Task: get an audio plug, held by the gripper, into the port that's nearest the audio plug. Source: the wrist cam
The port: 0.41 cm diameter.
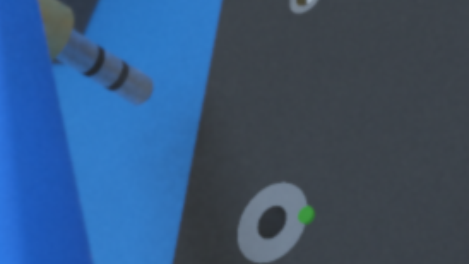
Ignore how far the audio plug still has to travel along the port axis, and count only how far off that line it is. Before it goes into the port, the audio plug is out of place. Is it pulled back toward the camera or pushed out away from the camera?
Pushed out

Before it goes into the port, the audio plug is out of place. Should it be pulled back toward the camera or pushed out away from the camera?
Pulled back

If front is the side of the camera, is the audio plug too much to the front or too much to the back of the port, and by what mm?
Too much to the back, 5.3 mm.

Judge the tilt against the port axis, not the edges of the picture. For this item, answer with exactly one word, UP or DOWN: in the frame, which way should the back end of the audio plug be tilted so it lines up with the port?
UP

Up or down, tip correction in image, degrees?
Down 4°

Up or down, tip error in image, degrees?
Up 4°

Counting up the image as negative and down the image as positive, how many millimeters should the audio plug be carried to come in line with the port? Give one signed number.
+3.5 mm

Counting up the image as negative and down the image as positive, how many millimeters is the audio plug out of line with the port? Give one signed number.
-3.5 mm

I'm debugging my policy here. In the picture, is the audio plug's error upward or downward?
Upward
